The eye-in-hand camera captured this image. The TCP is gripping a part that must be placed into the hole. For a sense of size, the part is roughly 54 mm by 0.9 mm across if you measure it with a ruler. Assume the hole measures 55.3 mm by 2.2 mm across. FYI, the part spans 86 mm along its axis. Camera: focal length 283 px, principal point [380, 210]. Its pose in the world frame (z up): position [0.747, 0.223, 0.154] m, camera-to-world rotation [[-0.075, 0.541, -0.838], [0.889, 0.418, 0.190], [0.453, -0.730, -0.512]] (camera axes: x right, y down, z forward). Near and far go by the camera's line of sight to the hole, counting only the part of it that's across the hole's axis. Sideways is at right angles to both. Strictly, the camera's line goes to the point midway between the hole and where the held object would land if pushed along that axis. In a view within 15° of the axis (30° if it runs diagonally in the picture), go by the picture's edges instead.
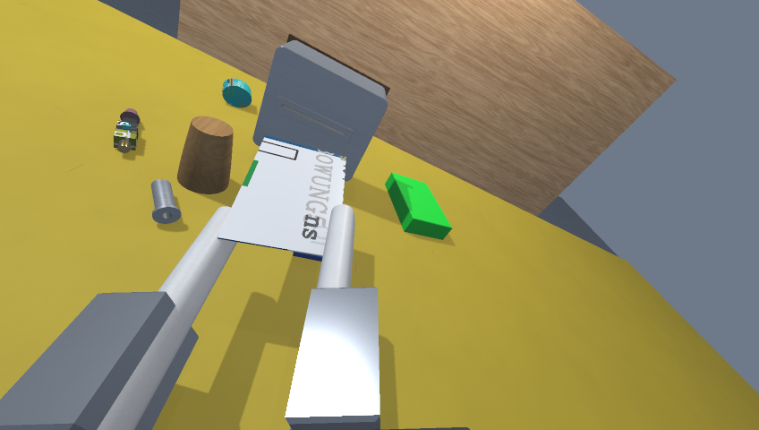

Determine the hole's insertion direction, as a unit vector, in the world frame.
[-0.99, -0.12, 0.00]
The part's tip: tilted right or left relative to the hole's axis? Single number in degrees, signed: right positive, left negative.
-5
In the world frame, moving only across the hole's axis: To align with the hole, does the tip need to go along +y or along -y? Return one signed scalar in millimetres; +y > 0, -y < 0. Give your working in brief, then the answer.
Move right ≈ -2.8 mm, along [-0.12, 0.99, -0.06]
Move farther from the camera ≈ 3.1 mm, along [0.01, -0.06, -1.00]
y: -2.8 × 0.99 + 3.1 × -0.06 = -3.0 mm
Final answer: -3.0
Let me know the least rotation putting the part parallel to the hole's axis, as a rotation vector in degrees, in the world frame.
[1, -8, -5]
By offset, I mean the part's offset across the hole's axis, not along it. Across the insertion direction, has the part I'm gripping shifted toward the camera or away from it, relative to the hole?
It has shifted toward the camera.
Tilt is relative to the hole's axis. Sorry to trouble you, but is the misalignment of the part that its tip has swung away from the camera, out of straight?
No
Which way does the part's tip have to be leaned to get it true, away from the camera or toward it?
Away
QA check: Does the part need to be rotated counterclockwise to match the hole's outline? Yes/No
No
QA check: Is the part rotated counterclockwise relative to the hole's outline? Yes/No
Yes
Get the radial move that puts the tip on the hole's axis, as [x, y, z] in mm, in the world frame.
[0.4, -3.0, -2.9]
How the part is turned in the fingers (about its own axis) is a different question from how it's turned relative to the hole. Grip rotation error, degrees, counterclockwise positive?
-20°
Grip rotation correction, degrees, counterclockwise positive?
+20°
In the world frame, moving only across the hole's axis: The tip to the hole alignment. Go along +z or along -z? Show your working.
Move right ≈ -2.8 mm, along [-0.12, 0.99, -0.06]
Move farther from the camera ≈ 3.1 mm, along [0.01, -0.06, -1.00]
z: -2.8 × -0.06 + 3.1 × -1.0 = -2.9 mm
Final answer: -z
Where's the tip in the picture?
[307, 146]
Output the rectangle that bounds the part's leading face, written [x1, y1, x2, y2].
[267, 135, 344, 157]
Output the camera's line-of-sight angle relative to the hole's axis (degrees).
21 degrees
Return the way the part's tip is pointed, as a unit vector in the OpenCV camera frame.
[-0.04, -0.71, 0.71]
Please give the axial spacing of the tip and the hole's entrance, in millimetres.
56.5 mm
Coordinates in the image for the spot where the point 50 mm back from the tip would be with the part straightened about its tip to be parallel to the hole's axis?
[290, 184]
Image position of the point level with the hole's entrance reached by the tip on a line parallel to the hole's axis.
[319, 119]
